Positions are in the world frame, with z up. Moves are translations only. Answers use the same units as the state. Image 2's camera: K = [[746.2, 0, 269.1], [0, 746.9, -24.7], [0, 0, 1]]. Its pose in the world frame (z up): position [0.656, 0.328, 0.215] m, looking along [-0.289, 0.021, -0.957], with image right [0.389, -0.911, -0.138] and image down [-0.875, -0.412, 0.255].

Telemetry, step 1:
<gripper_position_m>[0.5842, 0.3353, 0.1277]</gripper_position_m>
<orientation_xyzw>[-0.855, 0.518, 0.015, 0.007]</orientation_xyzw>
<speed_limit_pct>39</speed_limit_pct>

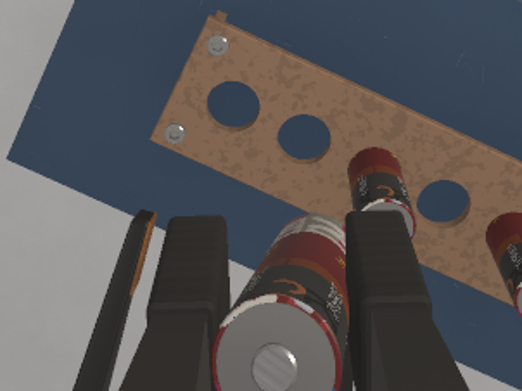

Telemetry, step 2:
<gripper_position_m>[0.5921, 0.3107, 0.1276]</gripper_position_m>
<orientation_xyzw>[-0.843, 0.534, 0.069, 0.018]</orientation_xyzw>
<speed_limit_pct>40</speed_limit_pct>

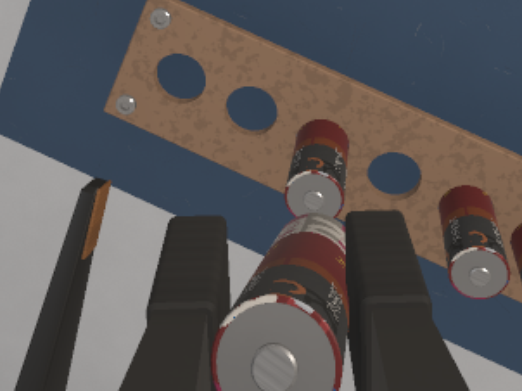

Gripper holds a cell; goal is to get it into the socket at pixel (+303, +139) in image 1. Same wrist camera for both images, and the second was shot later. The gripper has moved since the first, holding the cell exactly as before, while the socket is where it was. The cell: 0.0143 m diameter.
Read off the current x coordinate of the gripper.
0.5921
